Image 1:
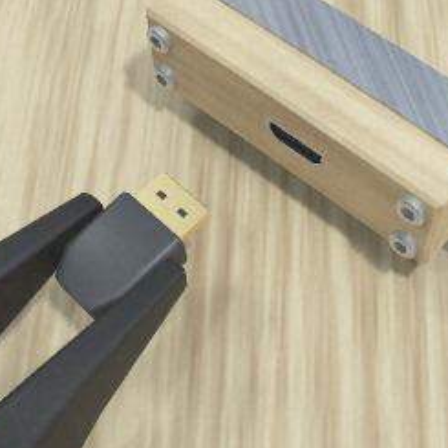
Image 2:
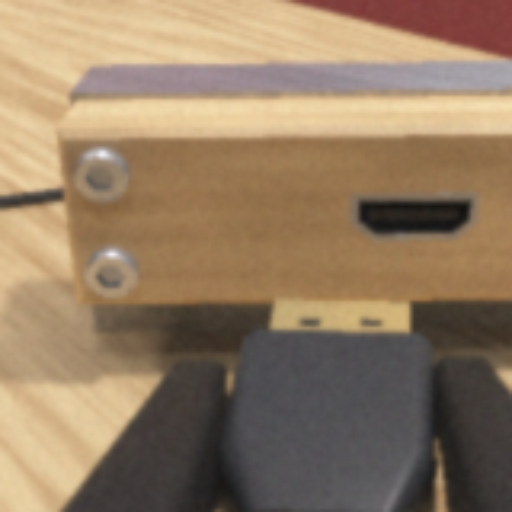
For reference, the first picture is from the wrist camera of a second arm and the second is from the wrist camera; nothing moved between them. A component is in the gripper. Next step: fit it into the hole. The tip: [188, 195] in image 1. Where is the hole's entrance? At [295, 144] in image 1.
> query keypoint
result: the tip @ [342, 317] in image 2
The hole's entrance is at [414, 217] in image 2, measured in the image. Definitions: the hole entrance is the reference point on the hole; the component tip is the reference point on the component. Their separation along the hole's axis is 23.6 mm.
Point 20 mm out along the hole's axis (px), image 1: [232, 205]

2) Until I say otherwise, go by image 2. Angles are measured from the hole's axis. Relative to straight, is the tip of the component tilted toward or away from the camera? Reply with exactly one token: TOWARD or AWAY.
TOWARD

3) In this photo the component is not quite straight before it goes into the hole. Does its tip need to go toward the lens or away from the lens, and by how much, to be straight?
Away from the lens, 5°

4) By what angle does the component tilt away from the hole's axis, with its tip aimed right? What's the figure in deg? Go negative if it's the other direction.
4

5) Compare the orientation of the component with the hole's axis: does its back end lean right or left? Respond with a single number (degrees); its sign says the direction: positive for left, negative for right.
4
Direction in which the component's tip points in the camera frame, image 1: [0.69, -0.67, 0.26]
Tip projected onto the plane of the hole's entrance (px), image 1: [261, 125]
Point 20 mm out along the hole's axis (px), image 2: [427, 290]
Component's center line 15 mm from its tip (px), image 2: [334, 407]
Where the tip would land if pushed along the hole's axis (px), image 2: [340, 227]
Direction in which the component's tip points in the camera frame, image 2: [0.05, -0.46, 0.89]
